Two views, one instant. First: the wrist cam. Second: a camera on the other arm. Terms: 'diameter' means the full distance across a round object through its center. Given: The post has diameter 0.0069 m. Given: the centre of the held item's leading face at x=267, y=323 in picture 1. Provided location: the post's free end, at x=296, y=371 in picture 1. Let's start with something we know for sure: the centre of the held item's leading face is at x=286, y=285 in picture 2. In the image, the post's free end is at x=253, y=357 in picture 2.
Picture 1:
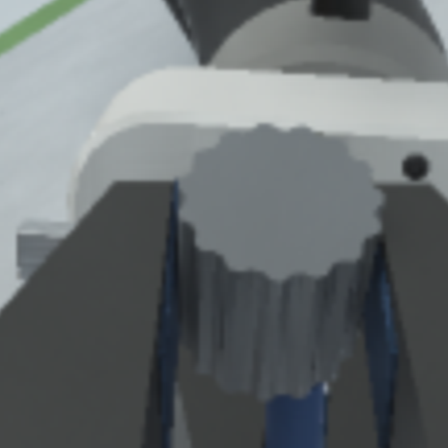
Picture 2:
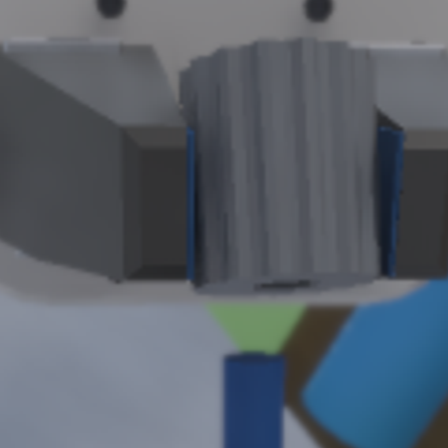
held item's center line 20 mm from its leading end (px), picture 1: x=279, y=211
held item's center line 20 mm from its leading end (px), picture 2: x=276, y=91
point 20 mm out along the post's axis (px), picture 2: x=255, y=164
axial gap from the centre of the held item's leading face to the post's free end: 8 mm
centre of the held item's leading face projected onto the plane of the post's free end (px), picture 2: x=285, y=356
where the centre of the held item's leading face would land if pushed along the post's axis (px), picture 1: x=265, y=372
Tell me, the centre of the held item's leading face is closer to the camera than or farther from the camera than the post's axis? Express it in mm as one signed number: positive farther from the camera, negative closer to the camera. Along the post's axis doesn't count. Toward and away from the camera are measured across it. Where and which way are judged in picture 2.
+1
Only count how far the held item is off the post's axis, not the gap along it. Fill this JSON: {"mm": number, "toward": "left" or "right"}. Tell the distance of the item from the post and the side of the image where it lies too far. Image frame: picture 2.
{"mm": 3, "toward": "right"}
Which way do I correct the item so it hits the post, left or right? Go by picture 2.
left
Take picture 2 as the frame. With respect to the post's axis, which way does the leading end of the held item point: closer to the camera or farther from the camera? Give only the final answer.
closer
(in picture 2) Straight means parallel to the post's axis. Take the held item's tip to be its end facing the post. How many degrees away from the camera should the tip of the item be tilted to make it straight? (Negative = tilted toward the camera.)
14°
